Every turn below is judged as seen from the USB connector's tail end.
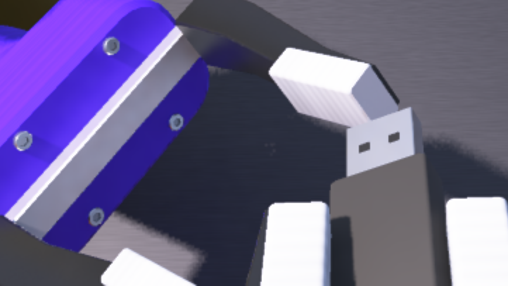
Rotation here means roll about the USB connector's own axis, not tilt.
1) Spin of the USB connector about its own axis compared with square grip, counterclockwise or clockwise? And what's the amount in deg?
23° counterclockwise
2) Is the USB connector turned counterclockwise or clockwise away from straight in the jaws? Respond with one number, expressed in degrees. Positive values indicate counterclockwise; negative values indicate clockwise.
+23
